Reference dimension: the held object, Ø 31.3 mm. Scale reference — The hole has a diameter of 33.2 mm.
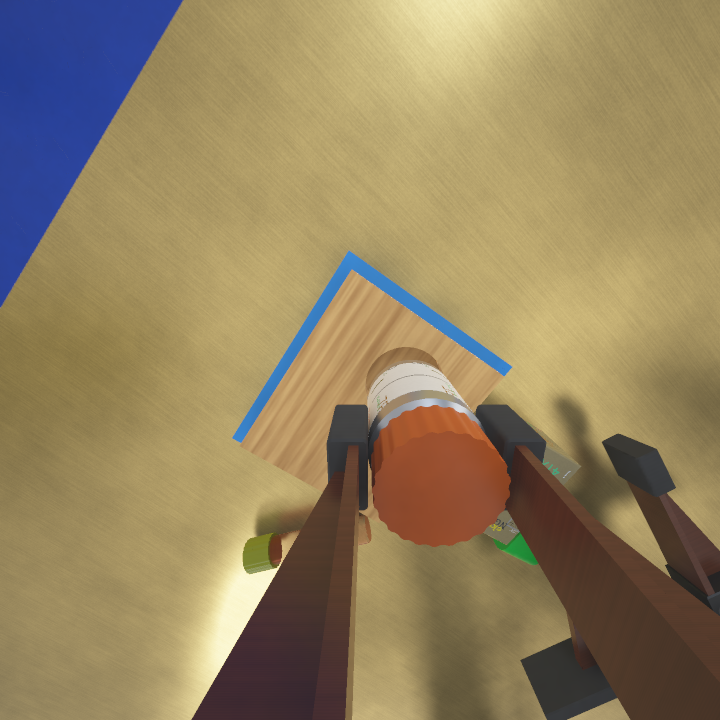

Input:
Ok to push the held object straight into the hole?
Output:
Yes. It's lined up and straight, so slide it straight in.

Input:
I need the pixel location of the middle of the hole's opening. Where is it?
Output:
(404, 385)

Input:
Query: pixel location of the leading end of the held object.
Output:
(408, 397)

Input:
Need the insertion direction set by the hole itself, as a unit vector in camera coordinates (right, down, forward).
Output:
[0.00, -0.27, 0.96]

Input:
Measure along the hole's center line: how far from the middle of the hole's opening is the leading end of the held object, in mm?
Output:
13.5 mm

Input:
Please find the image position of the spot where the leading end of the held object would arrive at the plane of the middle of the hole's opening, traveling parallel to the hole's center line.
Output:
(404, 384)
